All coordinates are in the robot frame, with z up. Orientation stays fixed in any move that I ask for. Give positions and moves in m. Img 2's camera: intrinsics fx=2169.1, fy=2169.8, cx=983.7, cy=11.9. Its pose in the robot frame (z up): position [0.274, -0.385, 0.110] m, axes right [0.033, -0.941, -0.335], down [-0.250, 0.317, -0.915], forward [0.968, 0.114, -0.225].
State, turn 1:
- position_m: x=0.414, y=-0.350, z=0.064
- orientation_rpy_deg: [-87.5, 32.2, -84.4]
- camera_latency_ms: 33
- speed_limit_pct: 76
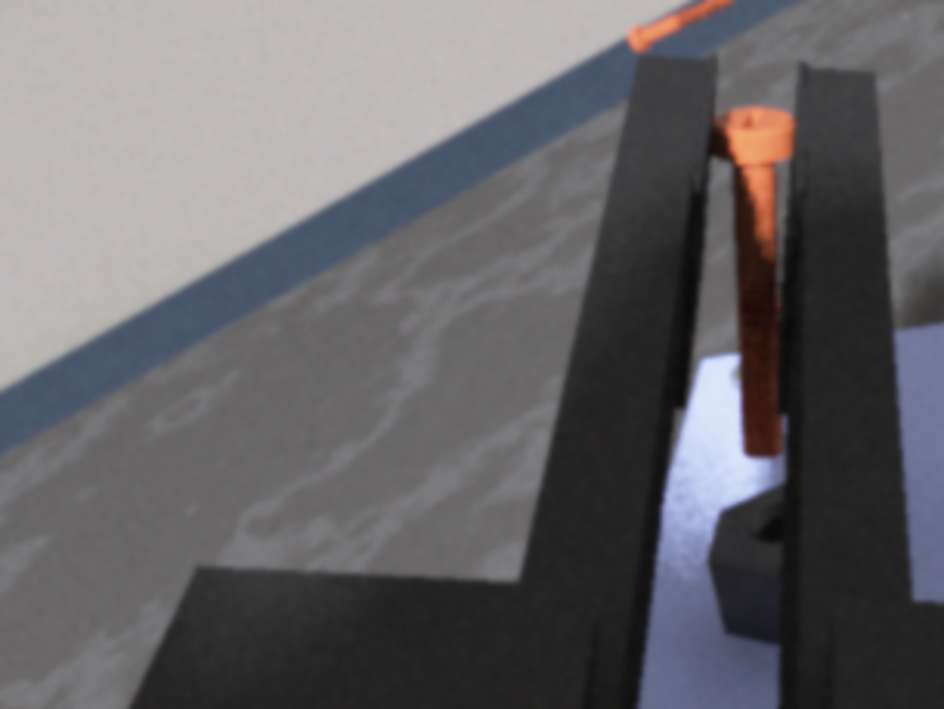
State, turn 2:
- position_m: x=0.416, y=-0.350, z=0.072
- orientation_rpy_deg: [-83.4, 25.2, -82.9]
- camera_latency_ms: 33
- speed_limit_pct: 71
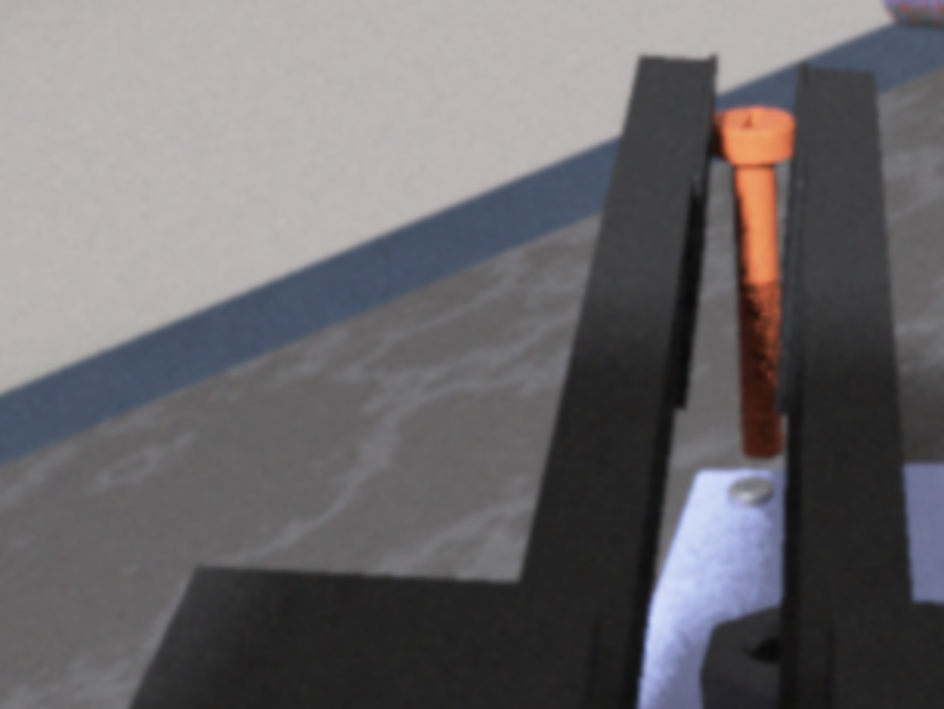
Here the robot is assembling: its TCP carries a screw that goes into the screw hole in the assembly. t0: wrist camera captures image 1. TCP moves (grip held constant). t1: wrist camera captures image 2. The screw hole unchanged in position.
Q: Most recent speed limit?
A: 71%
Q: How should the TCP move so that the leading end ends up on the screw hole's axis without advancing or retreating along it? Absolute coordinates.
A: x=0.415, y=-0.350, z=0.072
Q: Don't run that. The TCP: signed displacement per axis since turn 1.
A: x=0.002, y=0.000, z=0.008
